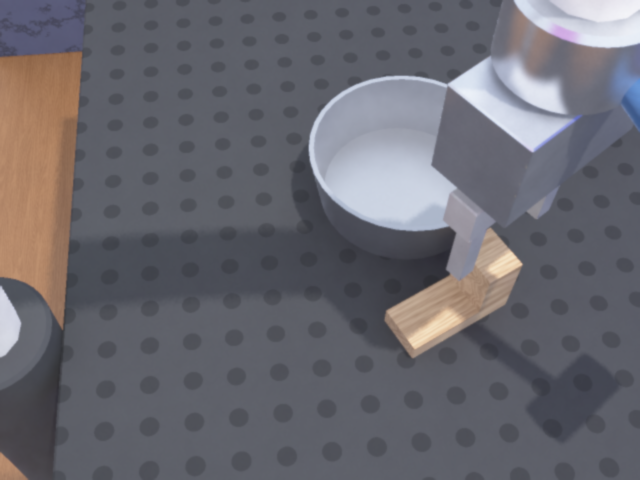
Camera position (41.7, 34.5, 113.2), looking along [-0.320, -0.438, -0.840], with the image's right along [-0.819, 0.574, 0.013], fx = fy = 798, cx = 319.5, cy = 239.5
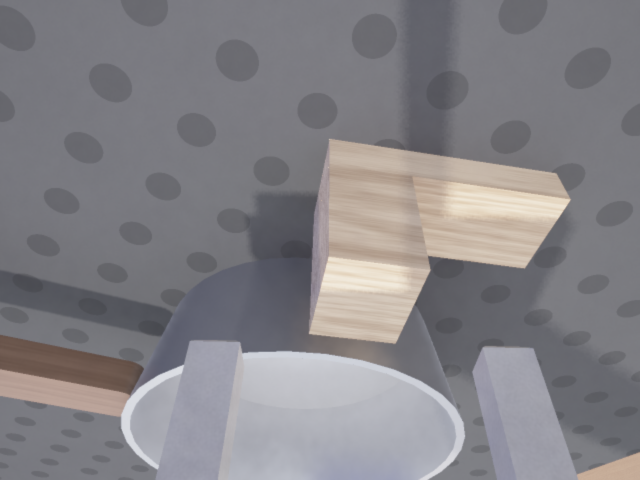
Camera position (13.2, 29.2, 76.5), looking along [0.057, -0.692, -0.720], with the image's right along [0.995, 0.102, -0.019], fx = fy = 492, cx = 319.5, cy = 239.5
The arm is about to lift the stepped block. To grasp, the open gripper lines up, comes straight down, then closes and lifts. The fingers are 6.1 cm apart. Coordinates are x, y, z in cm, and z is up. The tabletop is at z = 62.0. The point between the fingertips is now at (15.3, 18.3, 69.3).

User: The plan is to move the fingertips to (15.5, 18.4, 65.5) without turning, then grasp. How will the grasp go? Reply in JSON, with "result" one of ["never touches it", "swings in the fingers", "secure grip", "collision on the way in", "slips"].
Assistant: {"result": "secure grip"}

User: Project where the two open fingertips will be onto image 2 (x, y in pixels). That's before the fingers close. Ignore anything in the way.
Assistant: (265, 246) and (458, 250)

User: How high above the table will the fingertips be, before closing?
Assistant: 3.5 cm
